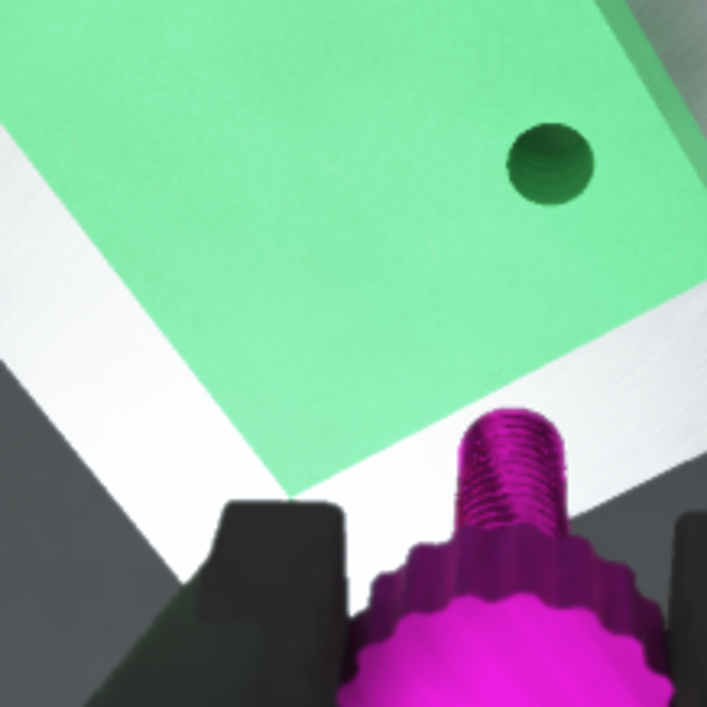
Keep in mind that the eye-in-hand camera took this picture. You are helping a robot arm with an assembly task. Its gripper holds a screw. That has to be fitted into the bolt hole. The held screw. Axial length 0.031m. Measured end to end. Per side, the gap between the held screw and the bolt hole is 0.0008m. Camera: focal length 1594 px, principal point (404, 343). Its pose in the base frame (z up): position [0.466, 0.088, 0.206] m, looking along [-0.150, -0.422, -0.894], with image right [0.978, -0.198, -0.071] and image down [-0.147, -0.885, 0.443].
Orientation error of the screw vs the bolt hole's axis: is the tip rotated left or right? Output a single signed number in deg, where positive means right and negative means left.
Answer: 0
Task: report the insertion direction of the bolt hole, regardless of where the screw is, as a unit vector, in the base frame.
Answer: [0.00, 0.00, -1.00]
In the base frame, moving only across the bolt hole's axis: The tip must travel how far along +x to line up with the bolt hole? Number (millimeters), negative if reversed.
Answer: +3
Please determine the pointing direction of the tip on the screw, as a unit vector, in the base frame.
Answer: [0.00, 0.00, -1.00]
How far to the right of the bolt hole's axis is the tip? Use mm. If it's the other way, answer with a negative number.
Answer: -3
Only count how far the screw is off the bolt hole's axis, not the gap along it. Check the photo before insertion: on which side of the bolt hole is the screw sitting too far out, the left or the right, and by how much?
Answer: The left, 3 mm
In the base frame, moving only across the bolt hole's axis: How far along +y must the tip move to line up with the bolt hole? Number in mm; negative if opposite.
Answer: -2
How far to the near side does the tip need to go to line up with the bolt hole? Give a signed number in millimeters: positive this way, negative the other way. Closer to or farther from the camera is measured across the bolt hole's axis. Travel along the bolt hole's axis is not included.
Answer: -1
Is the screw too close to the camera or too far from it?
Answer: Too close
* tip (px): (512, 451)
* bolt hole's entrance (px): (550, 164)
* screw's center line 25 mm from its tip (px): (507, 667)
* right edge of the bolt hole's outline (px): (594, 164)
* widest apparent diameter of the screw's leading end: 106 px
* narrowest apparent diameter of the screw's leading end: 91 px
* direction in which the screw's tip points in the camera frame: [0.07, -0.45, 0.89]
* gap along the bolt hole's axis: 64 mm
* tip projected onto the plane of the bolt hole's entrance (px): (518, 153)
